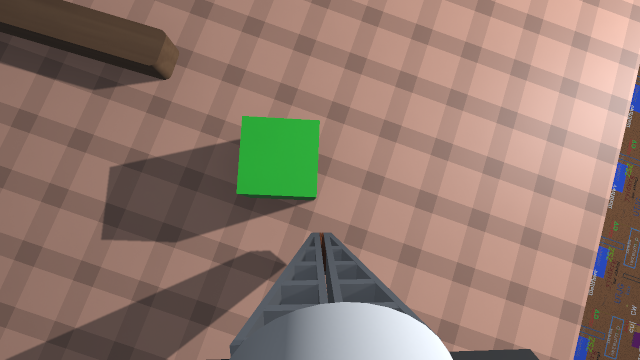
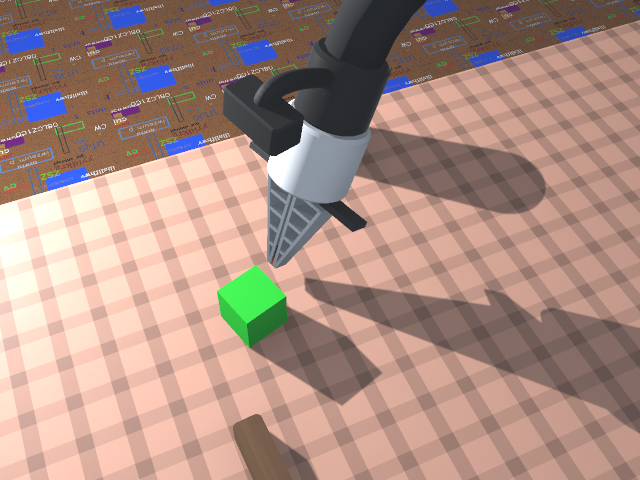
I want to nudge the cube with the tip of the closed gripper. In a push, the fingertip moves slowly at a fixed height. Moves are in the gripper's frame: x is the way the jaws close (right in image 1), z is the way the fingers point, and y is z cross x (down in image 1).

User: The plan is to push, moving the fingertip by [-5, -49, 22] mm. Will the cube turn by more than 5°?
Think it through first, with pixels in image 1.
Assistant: The push goes from [321, 242] to [312, 149].
In image 1, it goes mostly up.
The center of mass is at [281, 162].
The push's line passes right of the center of mass.
Pushing up, right of the center of mass, turns it counterclockwise.
Answer: Yes.
